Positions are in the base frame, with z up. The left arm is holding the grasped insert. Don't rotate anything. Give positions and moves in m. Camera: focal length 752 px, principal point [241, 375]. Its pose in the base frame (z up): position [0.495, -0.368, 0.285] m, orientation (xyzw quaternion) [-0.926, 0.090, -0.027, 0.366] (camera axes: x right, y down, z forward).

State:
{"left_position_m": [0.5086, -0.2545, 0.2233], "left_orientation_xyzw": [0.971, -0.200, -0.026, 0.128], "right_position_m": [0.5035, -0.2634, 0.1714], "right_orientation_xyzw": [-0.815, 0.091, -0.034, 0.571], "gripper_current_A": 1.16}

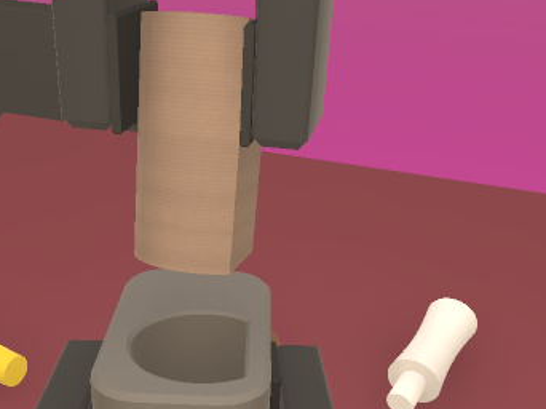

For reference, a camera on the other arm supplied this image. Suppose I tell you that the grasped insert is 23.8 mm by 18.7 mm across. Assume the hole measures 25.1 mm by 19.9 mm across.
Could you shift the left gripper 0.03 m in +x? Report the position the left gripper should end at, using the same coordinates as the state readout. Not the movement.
[0.5386, -0.2545, 0.2233]
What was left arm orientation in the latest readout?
[0.971, -0.200, -0.026, 0.128]
